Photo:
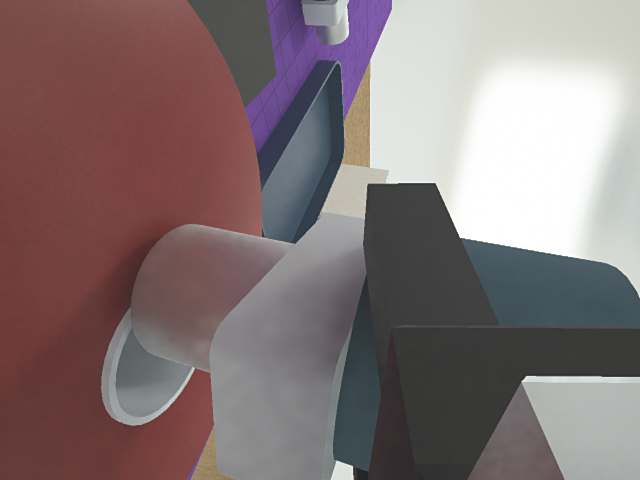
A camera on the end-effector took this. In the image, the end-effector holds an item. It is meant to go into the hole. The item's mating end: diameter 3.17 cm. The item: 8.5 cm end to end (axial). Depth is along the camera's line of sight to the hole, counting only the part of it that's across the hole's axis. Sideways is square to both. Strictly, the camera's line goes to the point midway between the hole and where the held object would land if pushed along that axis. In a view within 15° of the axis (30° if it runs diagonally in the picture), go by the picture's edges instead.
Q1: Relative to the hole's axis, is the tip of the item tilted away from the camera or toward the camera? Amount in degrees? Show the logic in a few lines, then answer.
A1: If it were straight, the item would be seen about 57° from end-on
It's seen about 57° from end-on
Its tail end leans 57 - 57 = 0°
Answer: 0 deg
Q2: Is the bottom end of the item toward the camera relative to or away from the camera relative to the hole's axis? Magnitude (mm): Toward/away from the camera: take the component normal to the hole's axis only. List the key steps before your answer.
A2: Tip at [177, 287], hole at [167, 348]
Gap along the axis ≈ 1.4 mm
Pushed straight in, it lands at [173, 286]
Its miss has a component of 16.8 px toward the camera
Scale that way ≈ 2.33 px/mm
Offset = 16.8 / 2.33 = 7.2 mm
Answer: 7.2 mm toward
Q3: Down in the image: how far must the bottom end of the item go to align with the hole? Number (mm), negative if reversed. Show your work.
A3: Tip at [177, 287], hole at [167, 348]
Gap along the axis ≈ 1.4 mm
Pushed straight in, it lands at [173, 286]
Its miss has a component of 62.2 px up in the image
Scale that way ≈ 4.3 px/mm
Offset = 62.2 / 4.3 = 14.5 mm
Answer: 14.5
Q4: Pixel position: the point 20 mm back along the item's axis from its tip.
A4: [253, 306]
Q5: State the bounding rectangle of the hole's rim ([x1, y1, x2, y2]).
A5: [115, 285, 204, 417]
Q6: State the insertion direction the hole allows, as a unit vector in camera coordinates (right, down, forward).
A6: [-0.95, -0.19, 0.26]
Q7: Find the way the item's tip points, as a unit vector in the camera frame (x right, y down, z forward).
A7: [-0.95, -0.19, 0.26]
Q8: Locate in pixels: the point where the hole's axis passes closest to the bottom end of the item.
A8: [171, 350]
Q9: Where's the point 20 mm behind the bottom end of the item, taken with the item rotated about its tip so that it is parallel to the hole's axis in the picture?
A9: [253, 306]
